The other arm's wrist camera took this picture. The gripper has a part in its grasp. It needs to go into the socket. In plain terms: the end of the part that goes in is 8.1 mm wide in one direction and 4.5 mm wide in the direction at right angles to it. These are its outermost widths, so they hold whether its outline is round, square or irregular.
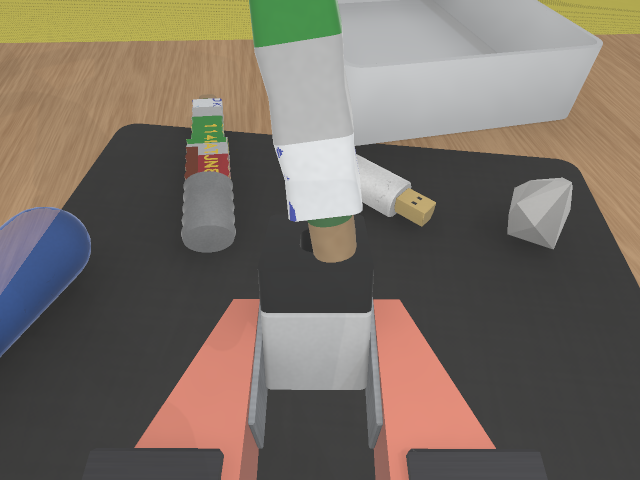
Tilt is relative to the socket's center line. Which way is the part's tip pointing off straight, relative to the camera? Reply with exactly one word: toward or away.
away
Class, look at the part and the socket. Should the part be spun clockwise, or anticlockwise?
anticlockwise
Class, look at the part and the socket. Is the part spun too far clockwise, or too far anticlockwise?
clockwise
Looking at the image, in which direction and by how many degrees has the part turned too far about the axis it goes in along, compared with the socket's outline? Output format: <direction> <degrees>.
clockwise 2
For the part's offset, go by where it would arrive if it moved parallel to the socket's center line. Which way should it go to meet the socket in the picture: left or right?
Left
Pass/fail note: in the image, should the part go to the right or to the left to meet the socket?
To the left
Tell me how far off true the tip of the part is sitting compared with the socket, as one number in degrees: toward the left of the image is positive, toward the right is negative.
-9°
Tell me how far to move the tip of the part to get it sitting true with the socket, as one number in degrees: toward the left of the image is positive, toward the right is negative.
9°
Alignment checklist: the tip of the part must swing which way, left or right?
left
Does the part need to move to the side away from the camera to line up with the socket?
Yes
